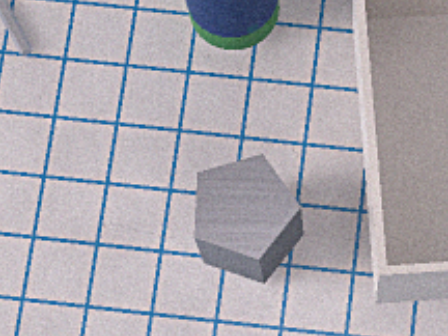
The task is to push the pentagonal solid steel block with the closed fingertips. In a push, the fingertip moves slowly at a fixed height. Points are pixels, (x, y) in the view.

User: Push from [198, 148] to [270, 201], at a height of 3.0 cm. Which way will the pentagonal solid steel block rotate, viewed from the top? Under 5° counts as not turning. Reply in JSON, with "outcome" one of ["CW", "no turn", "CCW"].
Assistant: {"outcome": "CW"}
